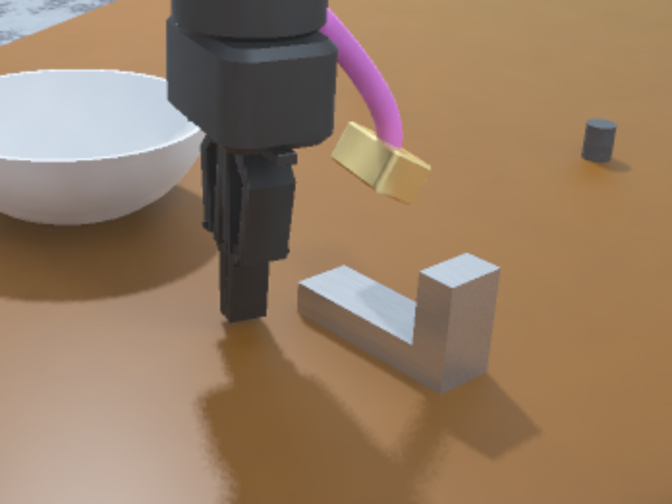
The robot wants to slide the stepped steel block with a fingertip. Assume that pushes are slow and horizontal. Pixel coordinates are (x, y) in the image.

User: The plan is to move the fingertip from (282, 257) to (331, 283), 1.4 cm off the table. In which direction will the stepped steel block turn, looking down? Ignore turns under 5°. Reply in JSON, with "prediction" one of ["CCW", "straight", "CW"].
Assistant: {"prediction": "straight"}
